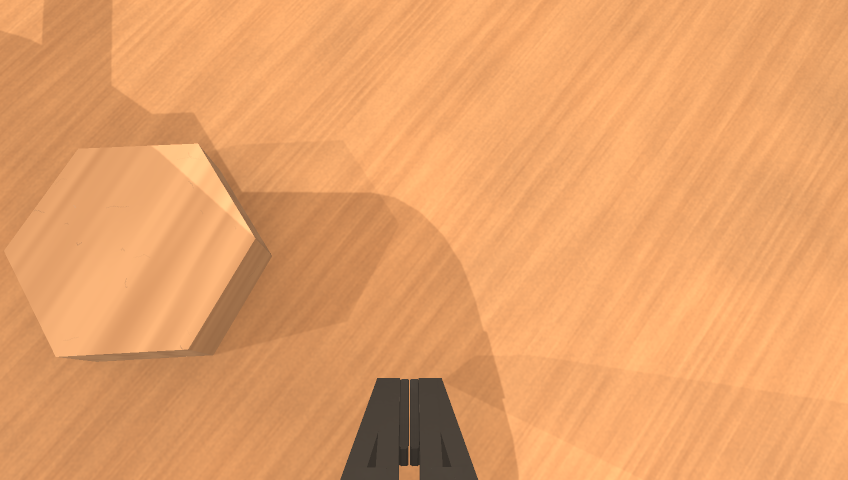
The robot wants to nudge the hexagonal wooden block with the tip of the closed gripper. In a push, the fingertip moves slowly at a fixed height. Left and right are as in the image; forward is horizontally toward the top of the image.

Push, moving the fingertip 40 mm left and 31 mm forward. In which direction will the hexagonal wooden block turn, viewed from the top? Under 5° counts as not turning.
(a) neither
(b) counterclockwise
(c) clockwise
b
